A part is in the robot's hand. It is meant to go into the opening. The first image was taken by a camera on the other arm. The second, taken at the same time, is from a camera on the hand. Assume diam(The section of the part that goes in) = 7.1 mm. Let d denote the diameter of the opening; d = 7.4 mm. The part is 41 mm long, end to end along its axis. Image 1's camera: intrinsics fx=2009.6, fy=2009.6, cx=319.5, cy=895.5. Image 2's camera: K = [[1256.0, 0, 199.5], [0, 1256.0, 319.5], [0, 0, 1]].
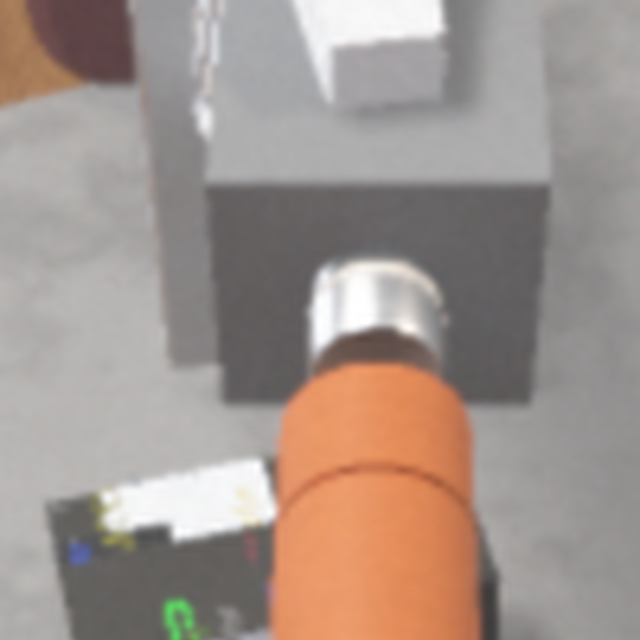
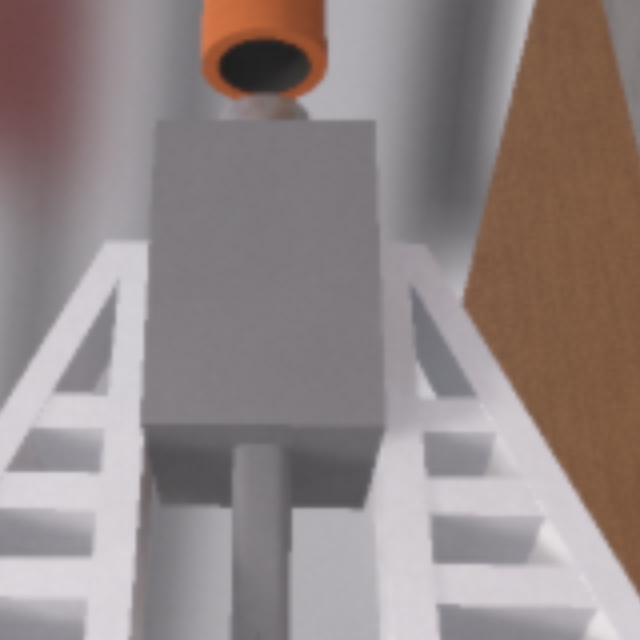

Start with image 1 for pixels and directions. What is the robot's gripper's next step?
It's lined up and straight, so guide it straight in.
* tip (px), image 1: (376, 375)
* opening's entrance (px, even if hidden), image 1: (376, 438)
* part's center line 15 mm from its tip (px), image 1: (378, 196)
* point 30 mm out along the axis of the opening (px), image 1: (377, 88)
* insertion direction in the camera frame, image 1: [-0.02, 0.83, -0.56]
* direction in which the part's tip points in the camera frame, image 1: [-0.02, 0.83, -0.56]
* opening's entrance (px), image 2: (264, 67)
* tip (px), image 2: (264, 119)
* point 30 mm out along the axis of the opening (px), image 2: (261, 427)
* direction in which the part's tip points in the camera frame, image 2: [0.03, -0.91, 0.42]
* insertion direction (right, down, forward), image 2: [0.03, -0.91, 0.42]
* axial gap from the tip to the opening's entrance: 4.9 mm
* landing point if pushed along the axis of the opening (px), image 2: (265, 67)
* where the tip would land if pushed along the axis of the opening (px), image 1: (376, 439)
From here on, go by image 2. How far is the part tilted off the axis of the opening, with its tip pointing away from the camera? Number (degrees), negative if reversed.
0
